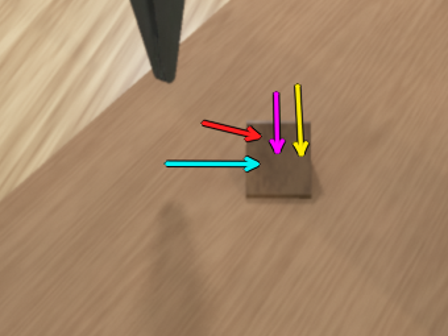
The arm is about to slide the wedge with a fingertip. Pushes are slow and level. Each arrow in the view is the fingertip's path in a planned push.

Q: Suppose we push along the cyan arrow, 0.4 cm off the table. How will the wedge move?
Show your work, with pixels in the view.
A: The push goes from [167, 163] to [256, 164].
In the view, it goes mostly right.
The center of mass is at [278, 158]. Projected to the push's height, it's at [278, 163].
The push's line passes through the center of mass.
Pushing right, through the center of mass, slides it with almost no turn.
Answer: It slides along with almost no turn.
